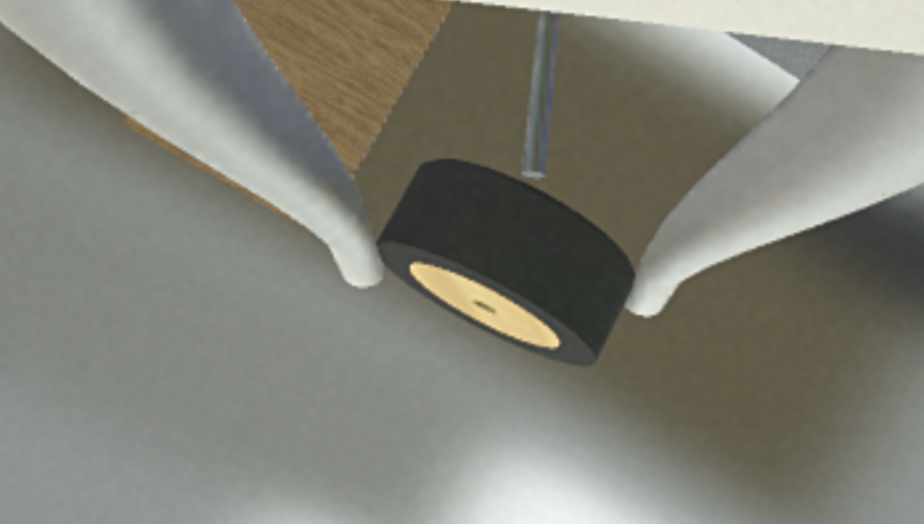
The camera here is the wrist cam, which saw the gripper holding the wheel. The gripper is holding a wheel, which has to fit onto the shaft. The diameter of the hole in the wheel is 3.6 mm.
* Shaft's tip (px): (533, 174)
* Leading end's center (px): (528, 223)
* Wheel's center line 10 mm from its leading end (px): (493, 290)
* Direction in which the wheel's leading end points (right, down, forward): [0.44, -0.87, 0.22]
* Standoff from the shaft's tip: 8 mm
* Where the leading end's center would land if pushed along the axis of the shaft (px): (534, 167)
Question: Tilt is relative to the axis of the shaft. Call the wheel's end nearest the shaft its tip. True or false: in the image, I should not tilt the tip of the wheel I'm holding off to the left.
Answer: False
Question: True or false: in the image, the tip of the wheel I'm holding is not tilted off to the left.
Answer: True
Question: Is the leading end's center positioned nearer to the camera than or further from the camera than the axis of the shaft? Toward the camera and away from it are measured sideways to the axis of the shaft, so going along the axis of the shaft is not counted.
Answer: Nearer
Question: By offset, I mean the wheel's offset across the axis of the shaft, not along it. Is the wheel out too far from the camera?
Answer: No
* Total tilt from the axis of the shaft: 21.7°
